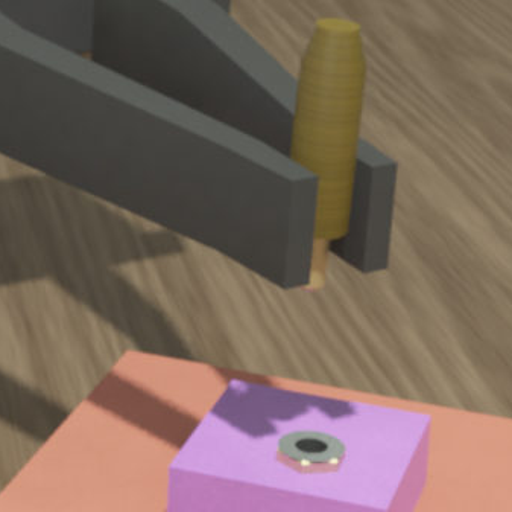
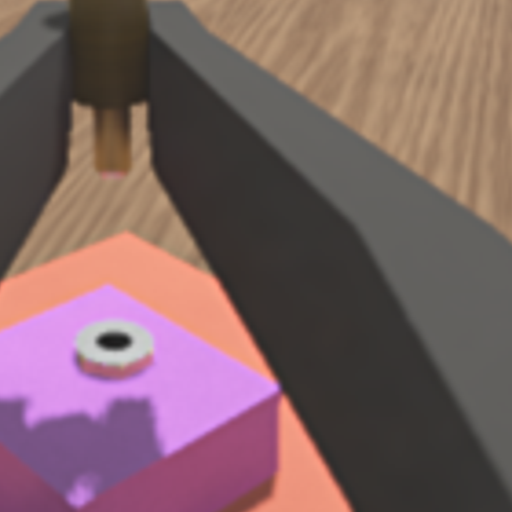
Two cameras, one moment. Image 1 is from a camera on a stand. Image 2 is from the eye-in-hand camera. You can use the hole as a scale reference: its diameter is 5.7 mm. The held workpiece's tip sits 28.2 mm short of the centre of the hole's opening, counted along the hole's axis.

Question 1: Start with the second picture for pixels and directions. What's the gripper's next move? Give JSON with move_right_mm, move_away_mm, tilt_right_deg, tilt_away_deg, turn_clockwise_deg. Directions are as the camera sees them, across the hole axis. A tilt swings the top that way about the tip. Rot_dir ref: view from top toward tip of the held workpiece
{"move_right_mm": 0.1, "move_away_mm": 3.5, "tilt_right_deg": 2, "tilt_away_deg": -3, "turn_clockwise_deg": 0}
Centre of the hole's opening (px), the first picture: [311, 446]
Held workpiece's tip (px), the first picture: [308, 286]
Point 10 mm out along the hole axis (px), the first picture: [314, 392]
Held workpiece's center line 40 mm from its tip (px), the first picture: [333, 63]
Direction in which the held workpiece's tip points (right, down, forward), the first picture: [-0.08, 0.97, 0.25]
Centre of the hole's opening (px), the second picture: [114, 341]
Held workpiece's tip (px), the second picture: [113, 173]
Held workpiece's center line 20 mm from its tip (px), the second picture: [109, 35]
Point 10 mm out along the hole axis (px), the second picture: [114, 279]
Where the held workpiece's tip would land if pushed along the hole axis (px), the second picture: [113, 354]
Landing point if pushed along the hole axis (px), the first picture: [300, 437]
